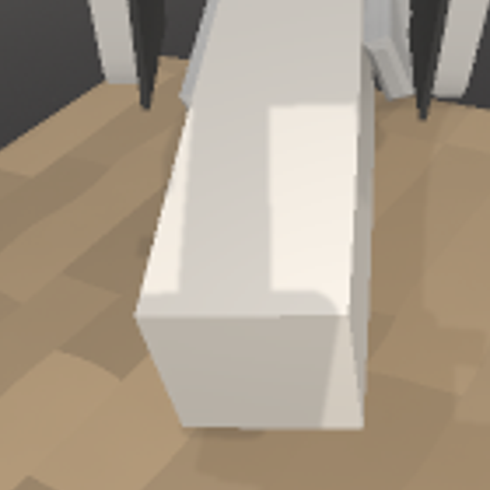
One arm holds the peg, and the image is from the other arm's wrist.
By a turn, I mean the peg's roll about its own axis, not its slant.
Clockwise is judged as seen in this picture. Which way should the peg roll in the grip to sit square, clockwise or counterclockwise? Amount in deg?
15° counterclockwise
